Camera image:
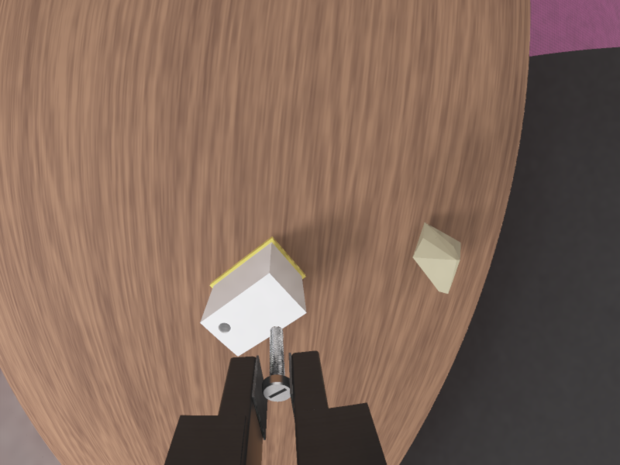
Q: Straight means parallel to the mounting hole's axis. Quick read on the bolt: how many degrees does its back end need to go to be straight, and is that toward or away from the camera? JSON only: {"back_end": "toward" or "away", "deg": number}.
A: {"back_end": "toward", "deg": 2}
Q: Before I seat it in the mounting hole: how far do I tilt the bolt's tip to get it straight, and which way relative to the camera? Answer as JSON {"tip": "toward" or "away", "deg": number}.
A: {"tip": "away", "deg": 2}
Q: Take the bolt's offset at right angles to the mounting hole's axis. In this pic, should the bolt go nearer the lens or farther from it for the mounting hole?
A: Farther
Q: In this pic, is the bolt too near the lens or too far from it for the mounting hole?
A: Too near
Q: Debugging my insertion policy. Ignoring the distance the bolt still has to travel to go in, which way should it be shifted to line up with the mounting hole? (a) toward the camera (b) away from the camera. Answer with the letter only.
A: b
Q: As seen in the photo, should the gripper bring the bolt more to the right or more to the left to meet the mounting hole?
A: It should bring it more to the left.
